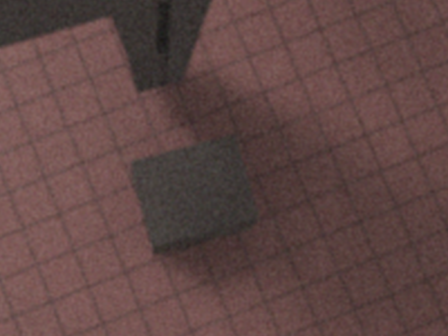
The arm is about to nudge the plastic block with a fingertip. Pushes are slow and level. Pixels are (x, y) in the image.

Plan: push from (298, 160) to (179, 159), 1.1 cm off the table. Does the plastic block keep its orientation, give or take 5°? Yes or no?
No
